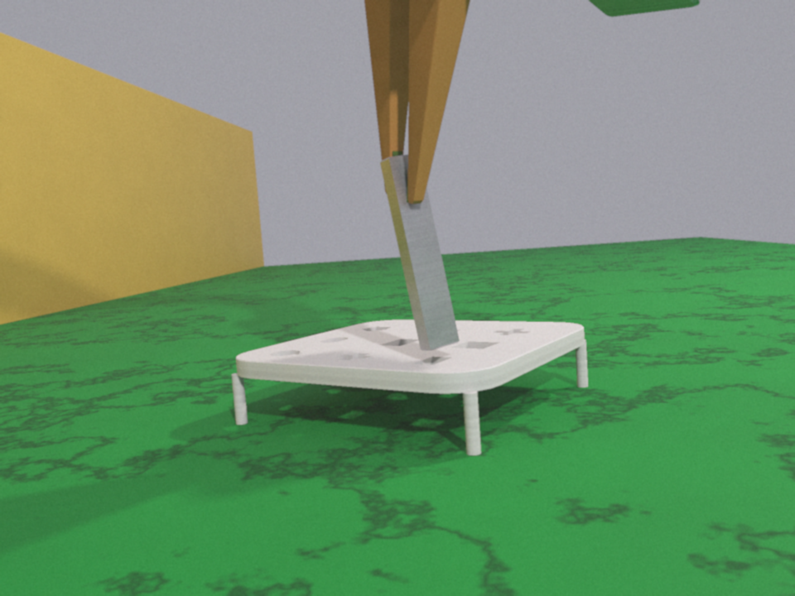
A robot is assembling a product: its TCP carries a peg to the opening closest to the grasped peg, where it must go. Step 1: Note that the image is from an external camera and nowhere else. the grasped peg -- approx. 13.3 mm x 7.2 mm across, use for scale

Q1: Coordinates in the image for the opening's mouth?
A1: (432, 360)
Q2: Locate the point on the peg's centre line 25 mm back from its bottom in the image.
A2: (426, 281)
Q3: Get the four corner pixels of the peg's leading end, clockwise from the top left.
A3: (422, 350), (449, 342), (457, 342), (431, 350)
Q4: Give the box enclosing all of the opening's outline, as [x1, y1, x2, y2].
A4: [411, 356, 452, 365]
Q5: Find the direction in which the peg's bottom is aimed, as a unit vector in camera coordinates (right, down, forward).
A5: [0.21, 0.98, 0.06]
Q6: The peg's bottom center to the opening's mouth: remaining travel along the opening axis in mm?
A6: 5.1 mm
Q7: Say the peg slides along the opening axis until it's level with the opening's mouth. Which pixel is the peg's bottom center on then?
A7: (441, 359)
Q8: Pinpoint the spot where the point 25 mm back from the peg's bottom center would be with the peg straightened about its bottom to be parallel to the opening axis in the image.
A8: (435, 280)
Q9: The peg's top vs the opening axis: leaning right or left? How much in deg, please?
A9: Left, 8 degrees
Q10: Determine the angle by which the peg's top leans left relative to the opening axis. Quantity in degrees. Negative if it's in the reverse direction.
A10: 8
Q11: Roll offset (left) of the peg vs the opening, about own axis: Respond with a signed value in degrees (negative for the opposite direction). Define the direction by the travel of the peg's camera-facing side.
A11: 26
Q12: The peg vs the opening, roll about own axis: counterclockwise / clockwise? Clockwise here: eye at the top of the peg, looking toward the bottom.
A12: Clockwise
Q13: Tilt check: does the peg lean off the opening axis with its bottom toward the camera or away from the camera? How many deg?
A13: Toward, 2 degrees
